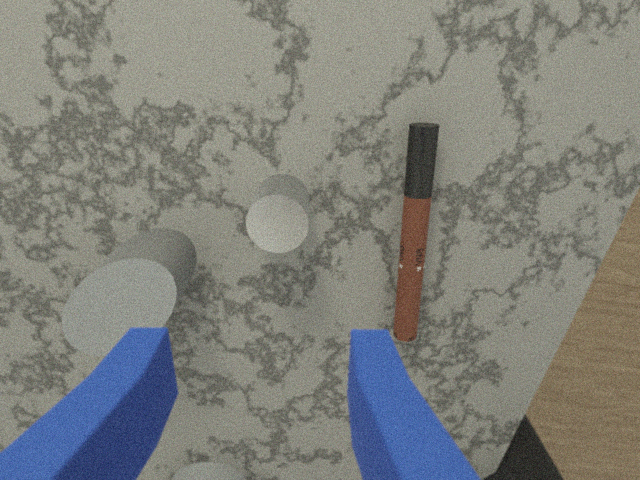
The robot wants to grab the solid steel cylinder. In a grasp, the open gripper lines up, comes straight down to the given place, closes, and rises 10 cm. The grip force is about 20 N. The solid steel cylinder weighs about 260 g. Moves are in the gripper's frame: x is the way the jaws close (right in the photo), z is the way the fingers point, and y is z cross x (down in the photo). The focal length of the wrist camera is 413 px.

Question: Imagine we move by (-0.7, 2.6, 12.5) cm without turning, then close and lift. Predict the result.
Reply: It slips out as the fingers close.

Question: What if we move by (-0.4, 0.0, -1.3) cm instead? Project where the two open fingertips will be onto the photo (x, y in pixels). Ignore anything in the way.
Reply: (138, 398) and (334, 399)

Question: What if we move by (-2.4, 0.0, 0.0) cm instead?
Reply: (84, 361) and (260, 363)
